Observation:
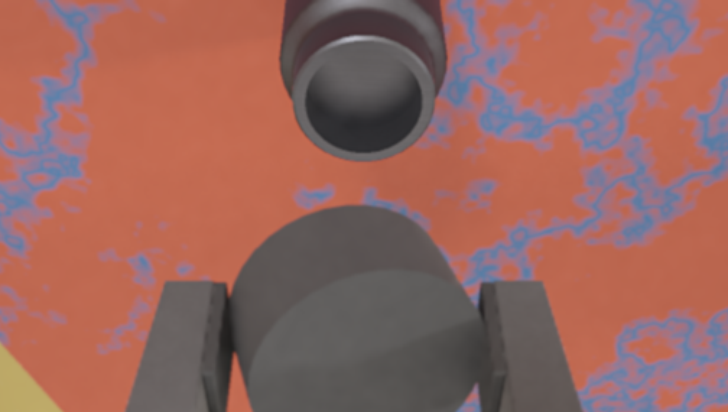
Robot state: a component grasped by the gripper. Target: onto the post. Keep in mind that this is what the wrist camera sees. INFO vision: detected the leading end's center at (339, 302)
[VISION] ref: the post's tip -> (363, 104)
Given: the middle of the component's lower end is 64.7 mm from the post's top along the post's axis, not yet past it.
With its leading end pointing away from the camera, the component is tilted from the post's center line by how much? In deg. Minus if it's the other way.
8
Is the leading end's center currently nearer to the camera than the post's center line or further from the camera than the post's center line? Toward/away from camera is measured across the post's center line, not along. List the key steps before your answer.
Leading end at (339, 302), post at (363, 104)
Gap along the axis ≈ 64.7 mm
Pushed straight on, it lands at (342, 82)
Its miss has a component of 21.8 px nearer to the camera
Scale that way ≈ 4.29 px/mm
Offset = 21.8 / 4.29 = 5.1 mm
So: nearer
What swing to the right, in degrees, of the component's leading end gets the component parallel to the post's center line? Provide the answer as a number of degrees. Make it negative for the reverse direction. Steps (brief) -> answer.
Leading end at (339, 302)
10 mm back along its center line: (356, 341)
If it were straight, that would be at (338, 349)
The difference has a component of 17.8 px to the right
At about 6.73 px/mm, that's 17.8 / 6.73 = 2.6 mm
Its rear end leans asin(2.6 / 10) = 15° that way, so its leading end points to the left
So: 15
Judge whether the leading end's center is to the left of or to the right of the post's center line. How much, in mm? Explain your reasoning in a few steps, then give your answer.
Leading end at (339, 302), post at (363, 104)
Gap along the axis ≈ 64.7 mm
Pushed straight on, it lands at (342, 82)
Its miss has a component of 21.3 px to the left
Scale that way ≈ 4.84 px/mm
Offset = 21.3 / 4.84 = 4.4 mm
So: left, 4.4 mm
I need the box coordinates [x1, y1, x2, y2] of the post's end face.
[295, 40, 432, 161]
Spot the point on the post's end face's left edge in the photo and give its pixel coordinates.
(294, 103)
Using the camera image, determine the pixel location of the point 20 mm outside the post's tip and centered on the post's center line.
(364, 160)
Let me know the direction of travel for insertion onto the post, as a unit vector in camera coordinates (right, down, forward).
[0.00, -0.73, 0.68]
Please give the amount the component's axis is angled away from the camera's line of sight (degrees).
39°
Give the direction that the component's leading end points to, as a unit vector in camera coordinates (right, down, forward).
[-0.27, -0.61, 0.75]
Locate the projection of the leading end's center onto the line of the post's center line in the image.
(366, 325)
